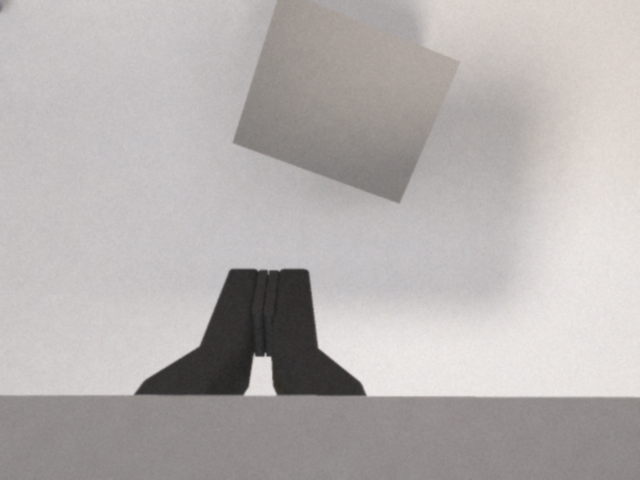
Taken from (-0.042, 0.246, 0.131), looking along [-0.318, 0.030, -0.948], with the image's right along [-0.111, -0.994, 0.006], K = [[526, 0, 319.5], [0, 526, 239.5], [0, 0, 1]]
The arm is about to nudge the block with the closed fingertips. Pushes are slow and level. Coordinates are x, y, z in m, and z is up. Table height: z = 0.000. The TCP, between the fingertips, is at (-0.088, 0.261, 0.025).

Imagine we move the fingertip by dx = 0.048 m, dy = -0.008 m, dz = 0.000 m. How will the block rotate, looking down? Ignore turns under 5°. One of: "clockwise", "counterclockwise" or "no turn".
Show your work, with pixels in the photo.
The push goes from (269, 290) to (275, 53).
In the photo, it goes mostly up.
The center of mass is at (340, 97).
The push's line passes left of the center of mass.
Pushing up, left of the center of mass, turns it clockwise.
Answer: clockwise
